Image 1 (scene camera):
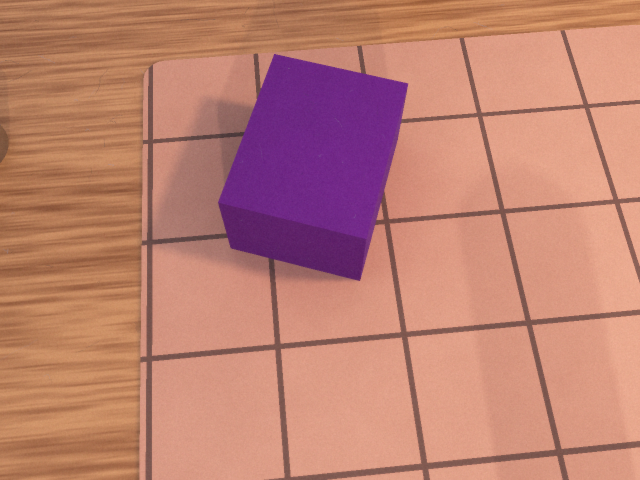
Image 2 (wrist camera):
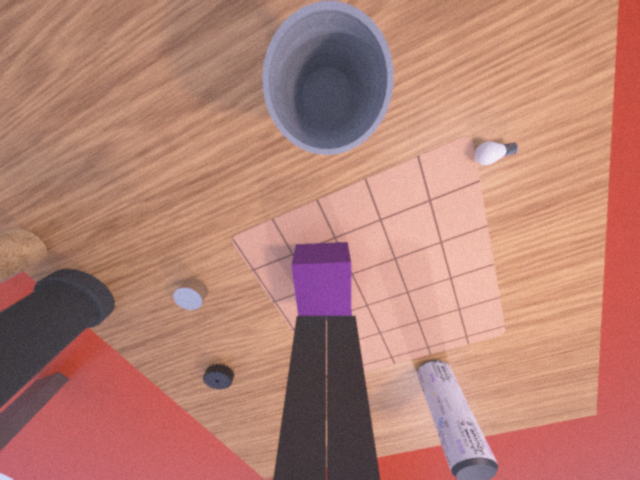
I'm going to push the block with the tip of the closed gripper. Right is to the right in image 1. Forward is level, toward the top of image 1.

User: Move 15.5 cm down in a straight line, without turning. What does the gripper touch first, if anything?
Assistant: Nothing
